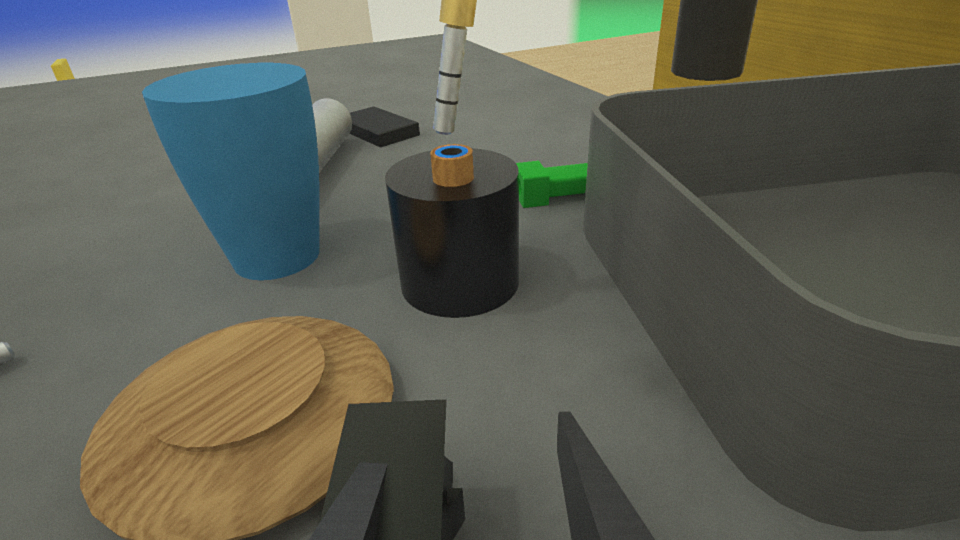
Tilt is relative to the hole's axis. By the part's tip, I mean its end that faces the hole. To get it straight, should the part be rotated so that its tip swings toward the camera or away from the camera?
Away from the camera

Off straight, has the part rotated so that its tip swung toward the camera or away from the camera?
Toward the camera

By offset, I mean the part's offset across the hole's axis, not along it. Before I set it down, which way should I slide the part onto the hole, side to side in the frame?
Right

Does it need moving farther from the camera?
Yes.

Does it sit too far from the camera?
No.

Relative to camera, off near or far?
Near

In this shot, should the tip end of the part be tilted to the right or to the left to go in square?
It should be tilted to the right.

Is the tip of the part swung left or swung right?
It's swung left.
